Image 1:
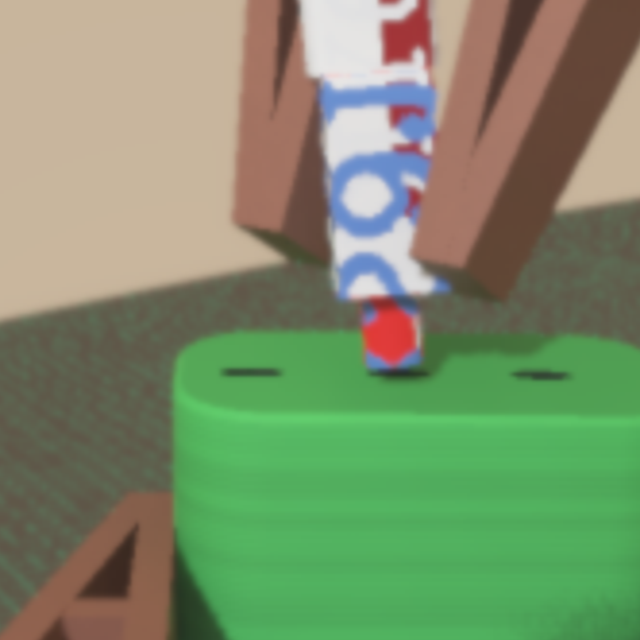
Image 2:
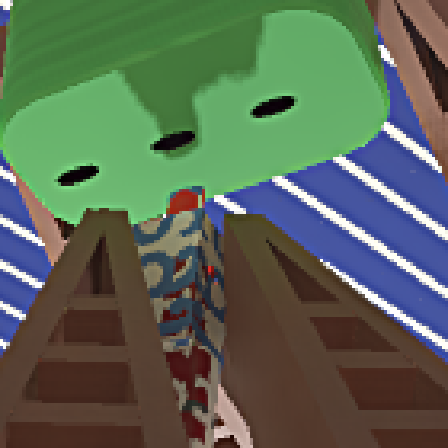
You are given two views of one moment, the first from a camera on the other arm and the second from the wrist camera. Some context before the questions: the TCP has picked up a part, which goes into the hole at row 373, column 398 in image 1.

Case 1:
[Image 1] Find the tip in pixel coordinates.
(394, 364)
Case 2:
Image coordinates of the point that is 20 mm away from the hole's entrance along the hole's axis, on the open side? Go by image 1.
(406, 136)
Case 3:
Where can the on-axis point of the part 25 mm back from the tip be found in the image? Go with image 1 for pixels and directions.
(371, 51)
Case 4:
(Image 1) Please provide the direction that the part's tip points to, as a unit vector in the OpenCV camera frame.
[0.10, 0.91, 0.41]
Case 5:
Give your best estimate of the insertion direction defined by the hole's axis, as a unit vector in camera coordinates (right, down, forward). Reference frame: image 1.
[0.00, 0.91, 0.41]
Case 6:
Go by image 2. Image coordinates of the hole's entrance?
(173, 142)
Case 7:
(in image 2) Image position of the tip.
(186, 192)
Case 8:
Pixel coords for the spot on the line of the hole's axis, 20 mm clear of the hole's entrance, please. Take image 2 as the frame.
(176, 279)
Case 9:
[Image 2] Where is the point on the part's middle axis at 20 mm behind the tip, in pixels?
(173, 335)
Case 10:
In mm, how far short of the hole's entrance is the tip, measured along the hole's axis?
2.5 mm
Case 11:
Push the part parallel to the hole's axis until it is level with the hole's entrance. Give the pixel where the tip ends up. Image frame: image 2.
(186, 176)
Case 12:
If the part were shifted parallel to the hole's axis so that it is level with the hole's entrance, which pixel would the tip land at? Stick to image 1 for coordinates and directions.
(392, 394)
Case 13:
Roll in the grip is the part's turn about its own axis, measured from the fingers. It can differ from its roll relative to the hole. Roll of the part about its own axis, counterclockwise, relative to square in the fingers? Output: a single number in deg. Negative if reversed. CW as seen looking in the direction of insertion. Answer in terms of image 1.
+32.2
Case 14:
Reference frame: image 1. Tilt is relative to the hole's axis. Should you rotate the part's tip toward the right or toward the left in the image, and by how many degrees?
Toward the left, 5.8°
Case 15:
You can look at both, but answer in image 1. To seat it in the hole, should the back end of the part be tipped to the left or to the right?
right
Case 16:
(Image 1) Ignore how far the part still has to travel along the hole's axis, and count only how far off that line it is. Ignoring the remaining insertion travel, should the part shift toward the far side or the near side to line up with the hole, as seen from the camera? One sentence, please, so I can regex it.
It should shift toward the far side.
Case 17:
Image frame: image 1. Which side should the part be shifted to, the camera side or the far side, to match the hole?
The far side, 5.8 mm.
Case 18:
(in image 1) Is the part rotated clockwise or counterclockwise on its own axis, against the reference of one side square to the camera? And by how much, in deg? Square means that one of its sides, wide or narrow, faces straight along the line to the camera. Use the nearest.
Hard to tell from this view: somewhere between 3.0° clockwise and 29.0° counterclockwise. A closer look or another angle would help.
